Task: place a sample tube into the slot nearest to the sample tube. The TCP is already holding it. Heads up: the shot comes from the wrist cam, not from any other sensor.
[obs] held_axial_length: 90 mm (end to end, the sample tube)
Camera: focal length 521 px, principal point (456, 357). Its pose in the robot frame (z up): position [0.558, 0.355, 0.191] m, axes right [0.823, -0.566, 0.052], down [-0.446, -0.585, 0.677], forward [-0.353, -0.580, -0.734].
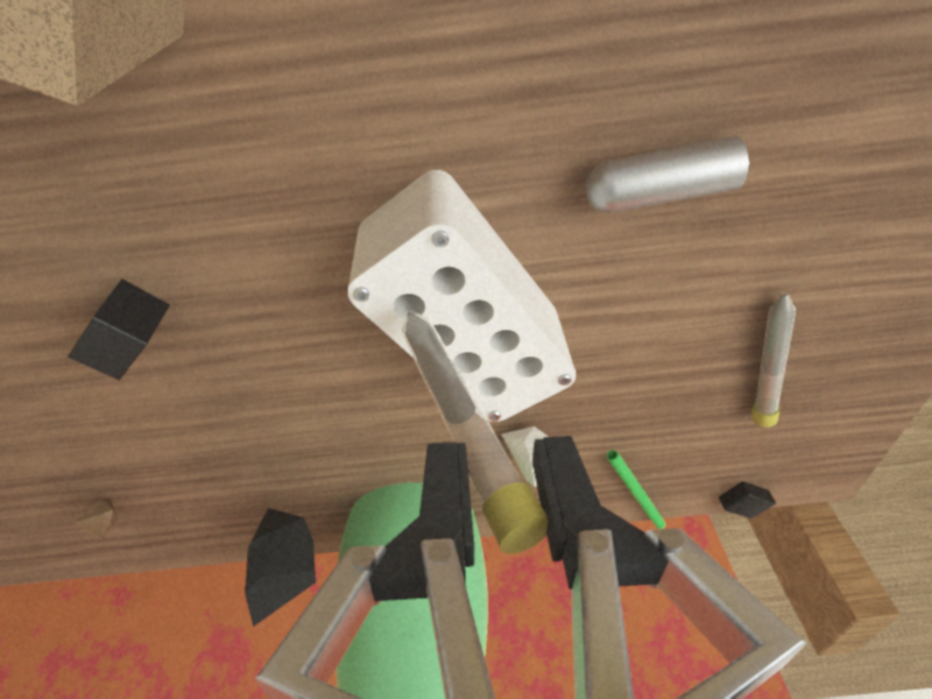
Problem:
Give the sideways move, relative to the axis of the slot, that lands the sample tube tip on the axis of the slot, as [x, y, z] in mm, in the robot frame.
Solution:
[-0.5, -0.6, 0.0]

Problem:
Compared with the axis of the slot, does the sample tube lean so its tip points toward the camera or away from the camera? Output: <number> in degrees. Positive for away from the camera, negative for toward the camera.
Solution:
3

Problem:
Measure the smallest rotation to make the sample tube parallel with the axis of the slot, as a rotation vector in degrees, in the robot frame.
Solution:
[-9, -16, 0]

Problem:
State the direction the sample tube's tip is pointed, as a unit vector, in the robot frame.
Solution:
[-0.27, 0.15, -0.95]

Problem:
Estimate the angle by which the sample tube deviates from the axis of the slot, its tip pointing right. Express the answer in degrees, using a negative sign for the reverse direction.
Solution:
-18
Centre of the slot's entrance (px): (409, 307)
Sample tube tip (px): (408, 313)
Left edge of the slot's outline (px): (392, 306)
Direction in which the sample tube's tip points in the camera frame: [-0.35, -0.61, 0.71]
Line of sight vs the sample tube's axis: 38°
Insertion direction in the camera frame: [-0.05, -0.68, 0.73]
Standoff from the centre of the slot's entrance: 4.7 mm
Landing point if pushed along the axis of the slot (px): (409, 305)
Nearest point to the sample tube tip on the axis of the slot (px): (408, 315)
